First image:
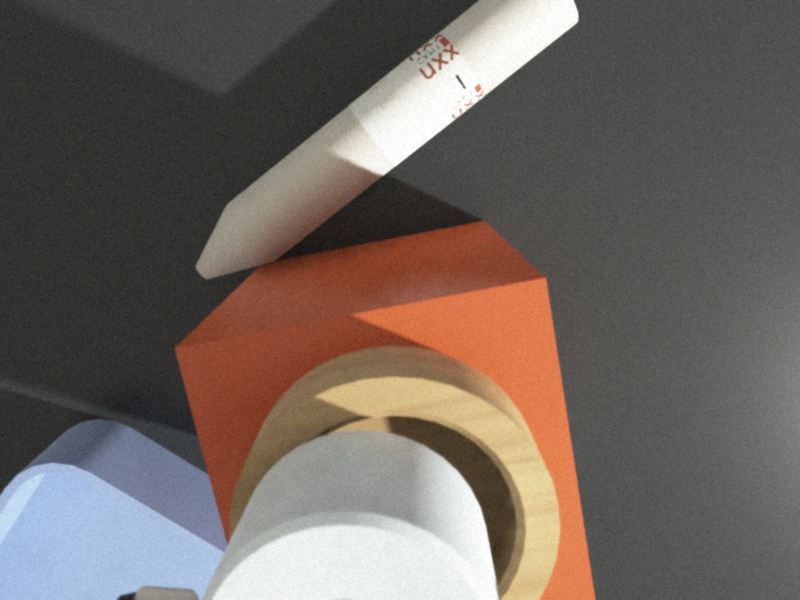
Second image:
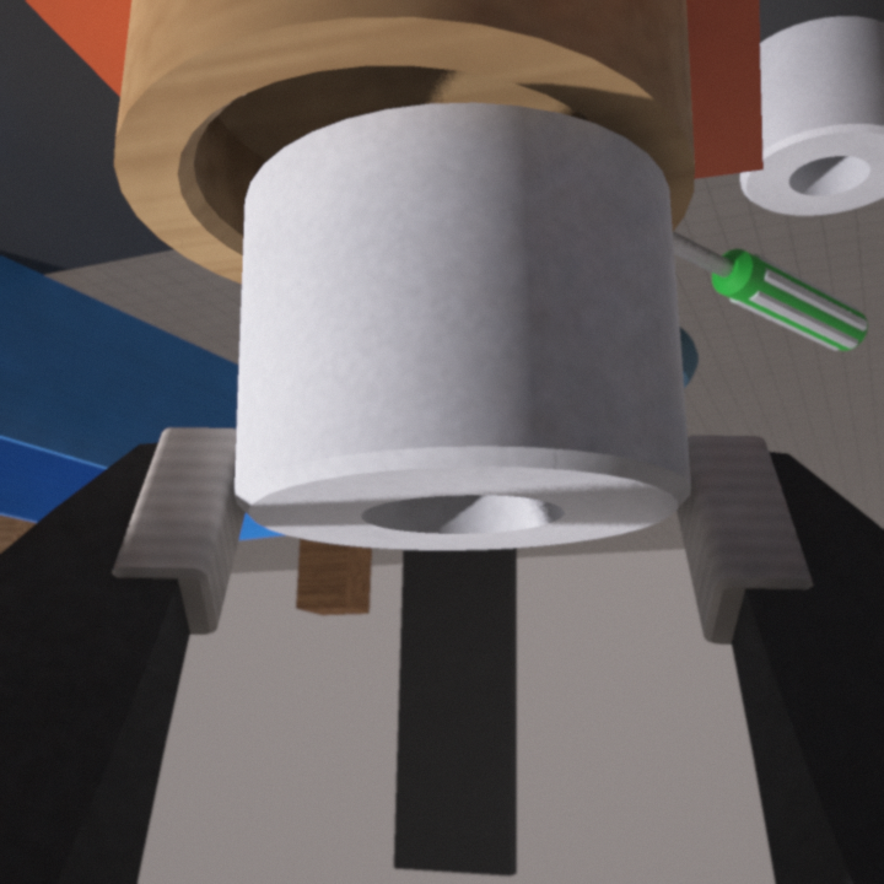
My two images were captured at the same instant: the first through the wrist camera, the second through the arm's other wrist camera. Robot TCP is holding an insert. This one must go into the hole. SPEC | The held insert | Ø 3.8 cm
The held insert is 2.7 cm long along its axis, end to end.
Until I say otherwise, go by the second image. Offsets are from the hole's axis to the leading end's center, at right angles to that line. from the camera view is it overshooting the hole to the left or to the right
to the right
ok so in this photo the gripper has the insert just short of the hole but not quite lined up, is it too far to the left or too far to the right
too far to the right
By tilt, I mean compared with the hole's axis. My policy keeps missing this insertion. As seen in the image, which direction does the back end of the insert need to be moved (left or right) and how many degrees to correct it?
Left, 2 degrees
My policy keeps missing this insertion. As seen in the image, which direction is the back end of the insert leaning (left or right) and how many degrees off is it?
Right, 2 degrees
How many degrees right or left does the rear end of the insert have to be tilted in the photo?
2° left.
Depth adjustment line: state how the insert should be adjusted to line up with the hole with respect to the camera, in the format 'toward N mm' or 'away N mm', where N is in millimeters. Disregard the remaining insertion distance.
away 1.3 mm
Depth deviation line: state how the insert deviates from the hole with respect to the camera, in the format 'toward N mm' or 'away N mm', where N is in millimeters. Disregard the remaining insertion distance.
toward 1.3 mm
